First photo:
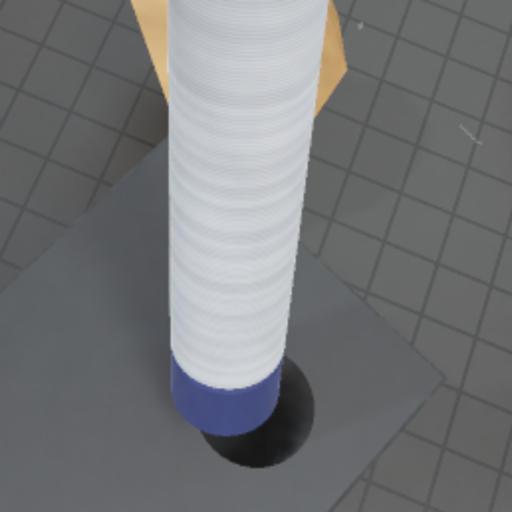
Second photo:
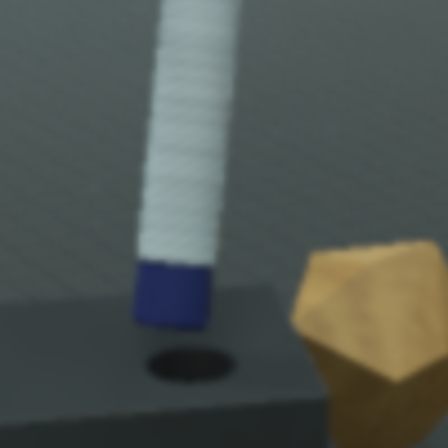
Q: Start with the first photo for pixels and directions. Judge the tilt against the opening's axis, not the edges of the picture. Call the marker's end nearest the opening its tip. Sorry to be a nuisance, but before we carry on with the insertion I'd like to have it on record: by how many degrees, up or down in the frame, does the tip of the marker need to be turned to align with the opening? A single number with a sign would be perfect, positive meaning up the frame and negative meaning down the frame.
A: +20.0°
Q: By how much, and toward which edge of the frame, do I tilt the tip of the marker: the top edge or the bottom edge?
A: 20.0° toward the top edge
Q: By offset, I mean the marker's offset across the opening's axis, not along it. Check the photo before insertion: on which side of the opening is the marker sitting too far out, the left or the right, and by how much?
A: The left, 4 mm
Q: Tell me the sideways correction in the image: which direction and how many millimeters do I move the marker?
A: Right, 4 mm
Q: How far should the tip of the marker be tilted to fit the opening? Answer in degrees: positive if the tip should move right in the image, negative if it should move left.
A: -6.3°
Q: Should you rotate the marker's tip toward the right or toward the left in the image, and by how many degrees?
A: Toward the left, 6.3°
